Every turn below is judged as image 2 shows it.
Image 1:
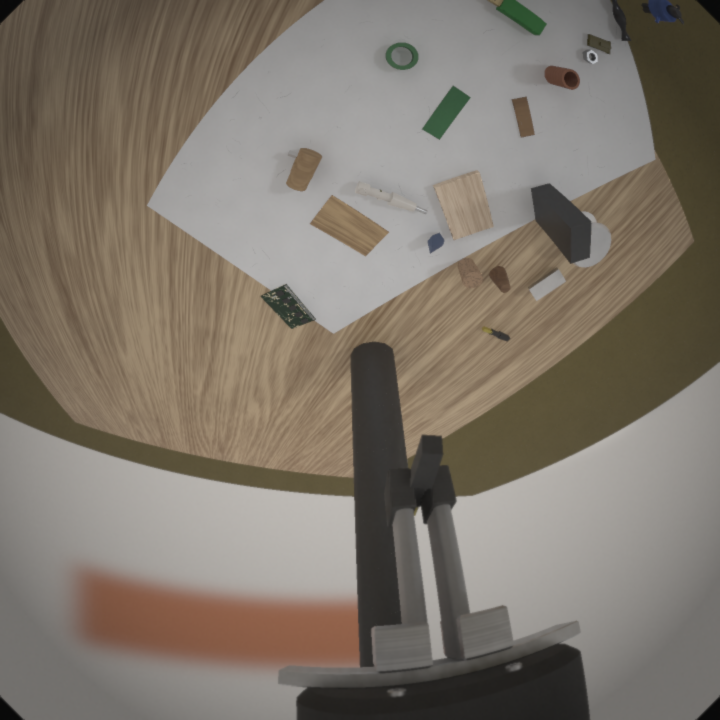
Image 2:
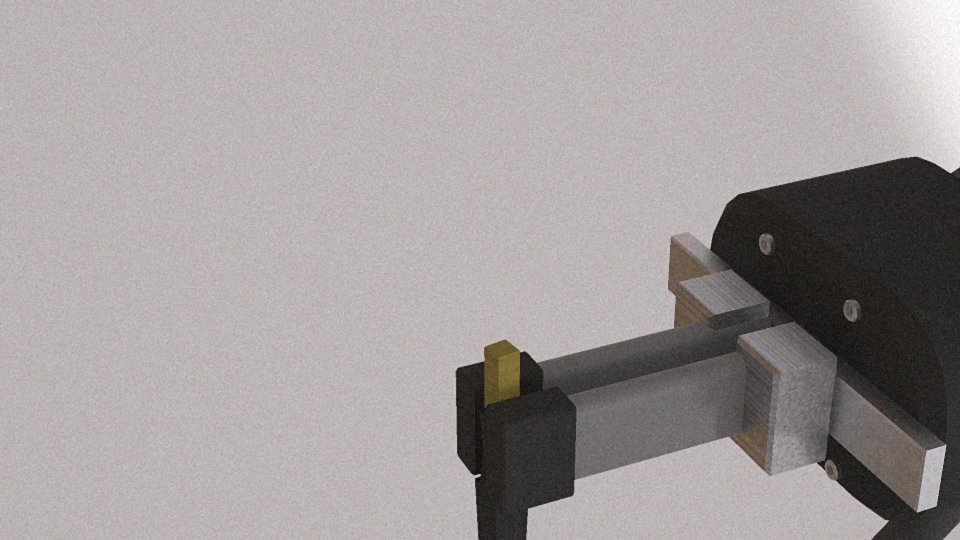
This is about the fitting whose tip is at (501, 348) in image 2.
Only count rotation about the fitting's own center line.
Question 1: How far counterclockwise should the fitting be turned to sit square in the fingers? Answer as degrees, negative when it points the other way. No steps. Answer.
-9
